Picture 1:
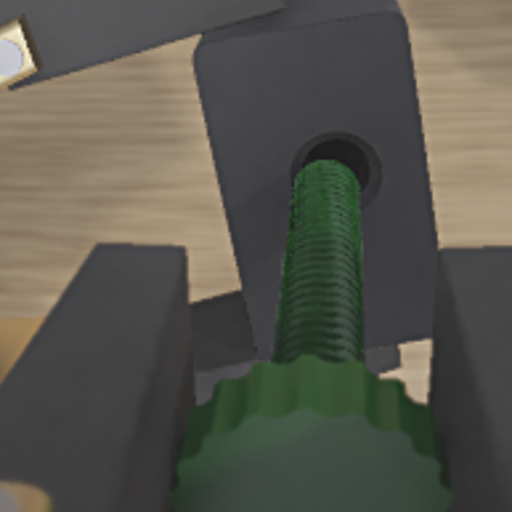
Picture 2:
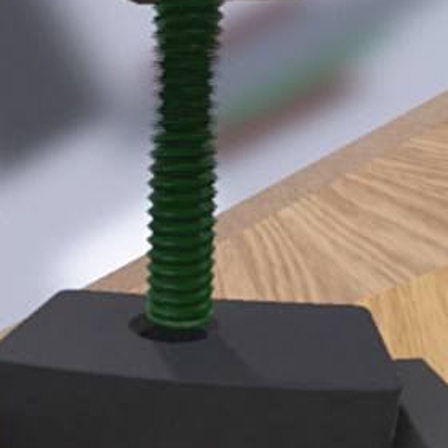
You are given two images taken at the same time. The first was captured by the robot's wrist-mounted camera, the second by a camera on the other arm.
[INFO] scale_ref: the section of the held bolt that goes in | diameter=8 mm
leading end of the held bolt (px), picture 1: (326,189)
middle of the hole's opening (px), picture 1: (336,175)
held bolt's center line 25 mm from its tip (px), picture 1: (321,300)
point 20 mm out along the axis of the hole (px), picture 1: (340,252)
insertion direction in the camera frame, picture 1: [0.01, -0.23, 0.97]
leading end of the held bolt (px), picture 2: (179,316)
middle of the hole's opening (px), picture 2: (174,324)
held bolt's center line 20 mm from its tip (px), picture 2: (184,143)
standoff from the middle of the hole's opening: 1.6 mm
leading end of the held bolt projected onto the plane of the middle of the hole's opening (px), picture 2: (179,329)
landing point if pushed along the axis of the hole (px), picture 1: (326,183)

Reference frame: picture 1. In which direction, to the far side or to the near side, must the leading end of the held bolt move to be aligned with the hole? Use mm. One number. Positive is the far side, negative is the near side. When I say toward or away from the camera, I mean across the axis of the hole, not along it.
-1.0

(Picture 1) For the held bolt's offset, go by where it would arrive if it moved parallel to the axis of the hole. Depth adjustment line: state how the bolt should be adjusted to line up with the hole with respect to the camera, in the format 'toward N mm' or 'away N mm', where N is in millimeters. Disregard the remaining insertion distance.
toward 1.0 mm

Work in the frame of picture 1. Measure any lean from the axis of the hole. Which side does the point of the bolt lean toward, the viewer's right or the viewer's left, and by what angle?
The viewer's right, 2°

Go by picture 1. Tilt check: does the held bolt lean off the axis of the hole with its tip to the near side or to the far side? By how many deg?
near side, 2 degrees

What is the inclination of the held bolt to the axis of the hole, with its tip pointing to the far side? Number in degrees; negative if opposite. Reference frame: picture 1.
-2

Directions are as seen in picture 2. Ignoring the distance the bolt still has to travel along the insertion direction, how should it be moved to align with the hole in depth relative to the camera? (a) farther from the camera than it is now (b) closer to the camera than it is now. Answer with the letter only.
a

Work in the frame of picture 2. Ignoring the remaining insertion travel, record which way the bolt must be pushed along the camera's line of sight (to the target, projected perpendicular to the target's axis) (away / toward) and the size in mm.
Away, 1.5 mm

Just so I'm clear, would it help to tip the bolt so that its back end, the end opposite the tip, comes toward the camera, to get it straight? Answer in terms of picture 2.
No
